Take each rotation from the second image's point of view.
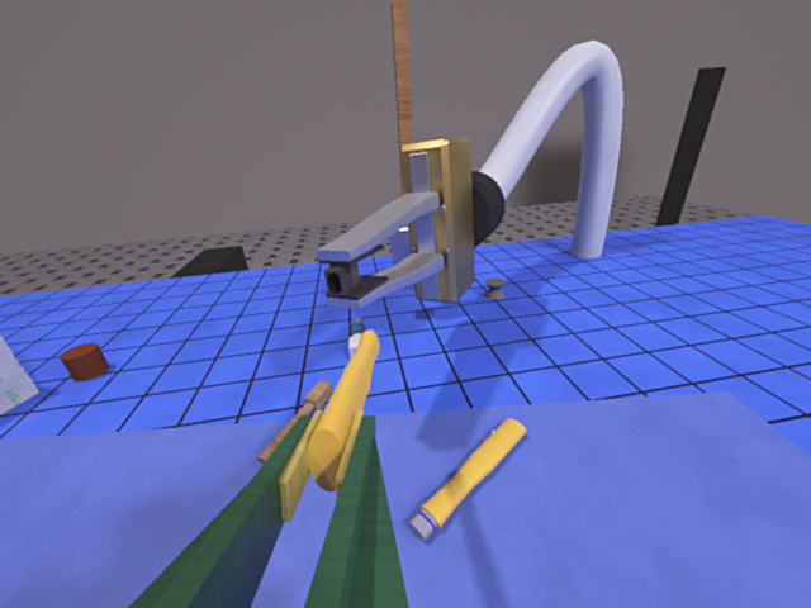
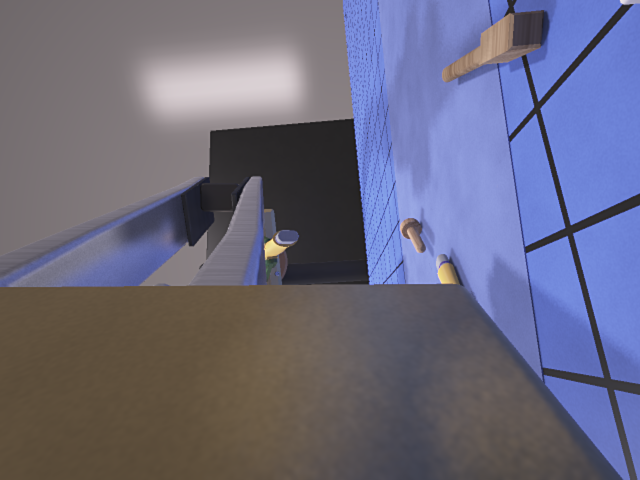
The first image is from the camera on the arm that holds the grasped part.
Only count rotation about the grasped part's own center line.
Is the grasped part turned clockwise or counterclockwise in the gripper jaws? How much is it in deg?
Clockwise, 6°
